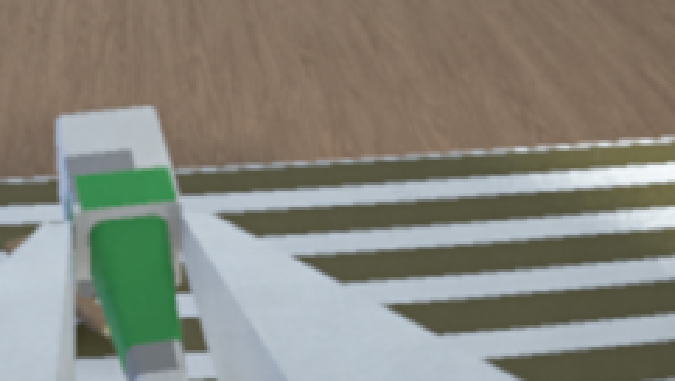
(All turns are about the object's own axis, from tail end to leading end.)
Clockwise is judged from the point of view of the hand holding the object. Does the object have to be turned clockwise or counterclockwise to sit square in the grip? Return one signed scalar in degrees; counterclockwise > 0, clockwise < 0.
2
